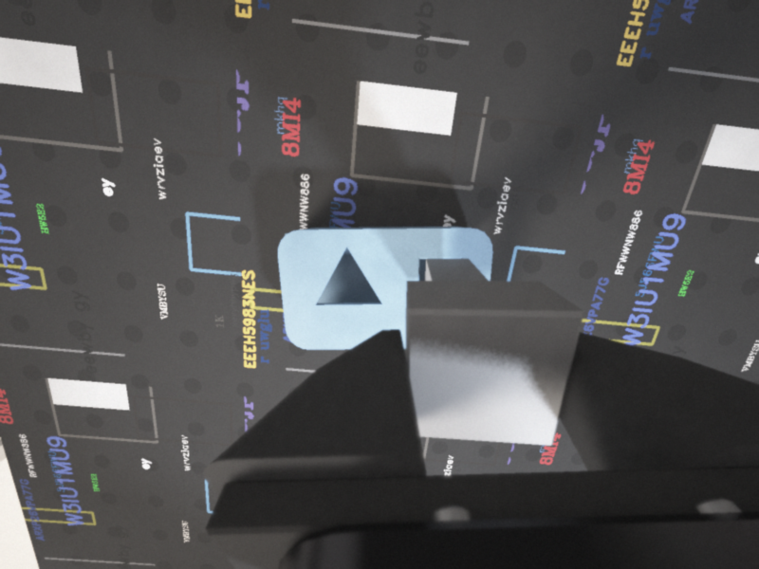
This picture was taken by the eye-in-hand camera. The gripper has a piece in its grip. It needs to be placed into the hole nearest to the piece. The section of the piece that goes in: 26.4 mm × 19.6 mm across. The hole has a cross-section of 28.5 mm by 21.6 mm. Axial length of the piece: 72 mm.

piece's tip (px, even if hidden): (445, 284)
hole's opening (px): (439, 285)
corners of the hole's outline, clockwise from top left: (420, 258), (461, 258), (457, 309), (418, 310)
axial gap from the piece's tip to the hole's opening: 12.9 mm
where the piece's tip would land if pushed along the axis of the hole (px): (439, 278)
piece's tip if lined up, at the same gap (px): (445, 291)
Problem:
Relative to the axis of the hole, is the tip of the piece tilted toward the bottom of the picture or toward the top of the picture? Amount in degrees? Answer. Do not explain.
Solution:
up, 5°
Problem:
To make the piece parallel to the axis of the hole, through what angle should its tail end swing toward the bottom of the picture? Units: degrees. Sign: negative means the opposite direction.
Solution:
-5
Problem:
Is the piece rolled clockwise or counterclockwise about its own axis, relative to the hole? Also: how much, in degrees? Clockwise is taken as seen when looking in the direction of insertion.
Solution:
counterclockwise, 1°
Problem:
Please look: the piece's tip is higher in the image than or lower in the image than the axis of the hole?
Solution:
higher
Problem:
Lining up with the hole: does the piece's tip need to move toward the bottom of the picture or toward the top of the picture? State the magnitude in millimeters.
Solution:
down, 3.4 mm
